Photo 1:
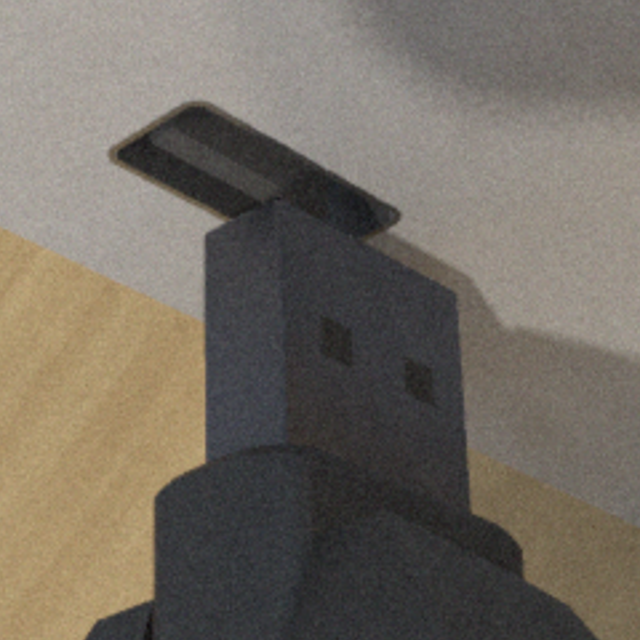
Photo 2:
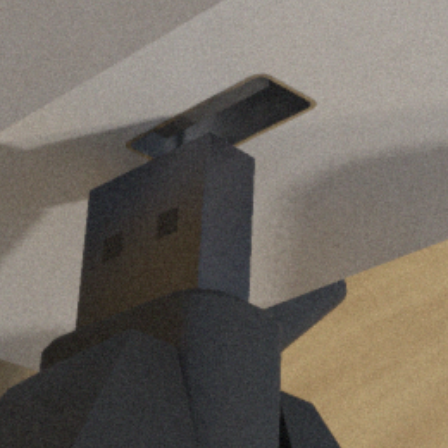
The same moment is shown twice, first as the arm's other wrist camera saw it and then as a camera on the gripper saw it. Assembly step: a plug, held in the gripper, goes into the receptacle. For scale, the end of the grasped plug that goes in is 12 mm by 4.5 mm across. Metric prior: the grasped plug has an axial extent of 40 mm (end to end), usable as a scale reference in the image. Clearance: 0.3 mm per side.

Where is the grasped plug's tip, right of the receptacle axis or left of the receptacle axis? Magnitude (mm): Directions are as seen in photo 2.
Left, 3.2 mm
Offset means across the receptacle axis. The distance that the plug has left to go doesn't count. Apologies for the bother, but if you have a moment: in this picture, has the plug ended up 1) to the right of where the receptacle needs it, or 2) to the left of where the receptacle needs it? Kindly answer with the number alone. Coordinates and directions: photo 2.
2
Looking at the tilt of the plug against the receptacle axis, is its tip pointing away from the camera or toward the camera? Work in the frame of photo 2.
Away
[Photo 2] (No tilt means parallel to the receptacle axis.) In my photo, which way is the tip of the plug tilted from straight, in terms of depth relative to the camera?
Away from the camera
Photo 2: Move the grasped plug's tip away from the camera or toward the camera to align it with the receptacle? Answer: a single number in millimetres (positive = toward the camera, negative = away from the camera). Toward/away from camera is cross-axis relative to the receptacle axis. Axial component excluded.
3.3
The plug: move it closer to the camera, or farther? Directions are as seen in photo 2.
Closer
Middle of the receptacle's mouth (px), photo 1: [259, 186]
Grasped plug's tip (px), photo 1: [333, 261]
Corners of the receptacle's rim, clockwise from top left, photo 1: [109, 154], [196, 101], [399, 216], [314, 261]
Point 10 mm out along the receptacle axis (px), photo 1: [271, 393]
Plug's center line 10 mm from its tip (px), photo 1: [342, 471]
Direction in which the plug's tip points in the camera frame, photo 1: [-0.04, -0.90, 0.43]
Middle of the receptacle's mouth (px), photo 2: [218, 125]
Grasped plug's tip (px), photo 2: [170, 172]
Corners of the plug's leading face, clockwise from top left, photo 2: [87, 188], [209, 128], [257, 156], [135, 212]
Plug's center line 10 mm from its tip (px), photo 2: [160, 306]
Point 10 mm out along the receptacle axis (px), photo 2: [218, 261]
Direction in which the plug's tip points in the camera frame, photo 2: [0.06, -0.89, 0.45]
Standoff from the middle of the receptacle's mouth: 1.8 mm
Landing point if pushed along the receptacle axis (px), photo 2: [170, 149]
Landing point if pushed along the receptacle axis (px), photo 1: [330, 225]
